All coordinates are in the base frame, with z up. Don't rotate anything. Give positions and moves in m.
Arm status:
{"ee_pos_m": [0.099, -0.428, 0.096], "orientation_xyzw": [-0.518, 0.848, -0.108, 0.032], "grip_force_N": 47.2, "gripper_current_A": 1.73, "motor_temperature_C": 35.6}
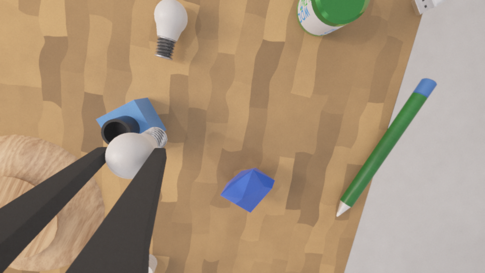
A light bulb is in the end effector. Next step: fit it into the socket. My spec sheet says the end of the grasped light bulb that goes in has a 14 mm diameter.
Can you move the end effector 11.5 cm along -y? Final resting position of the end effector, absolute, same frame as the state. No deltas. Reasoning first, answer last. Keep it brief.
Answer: Now at [0.099, -0.428, 0.096]
Move by [0.000, -0.115, 0.000]
x: 0.099 + 0.000 = 0.099
y: -0.428 - 0.115 = -0.543
z: 0.096 + 0.000 = 0.096
Final answer: [0.099, -0.543, 0.096]
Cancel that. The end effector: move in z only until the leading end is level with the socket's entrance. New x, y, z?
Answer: [0.099, -0.428, 0.089]
